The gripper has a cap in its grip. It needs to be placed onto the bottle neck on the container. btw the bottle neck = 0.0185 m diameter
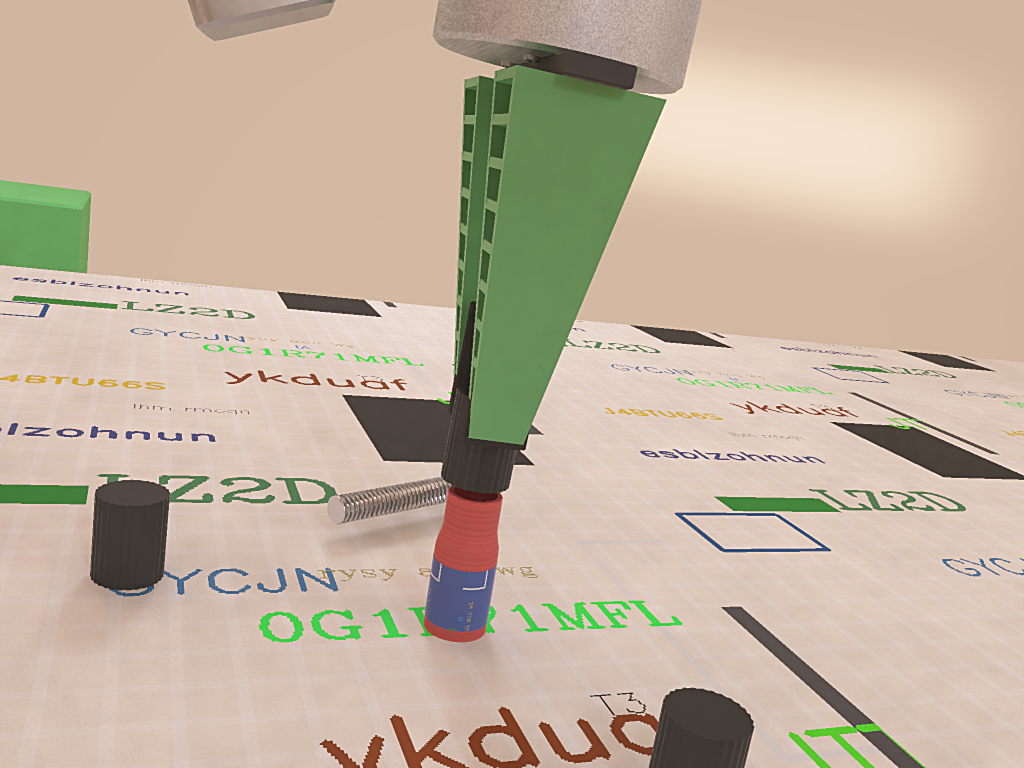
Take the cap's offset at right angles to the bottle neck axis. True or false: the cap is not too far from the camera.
False
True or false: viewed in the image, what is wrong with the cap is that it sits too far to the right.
False
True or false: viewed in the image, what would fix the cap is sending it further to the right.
True
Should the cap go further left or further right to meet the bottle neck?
right
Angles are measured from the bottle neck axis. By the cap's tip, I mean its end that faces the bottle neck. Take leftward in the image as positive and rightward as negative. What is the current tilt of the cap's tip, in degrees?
2°
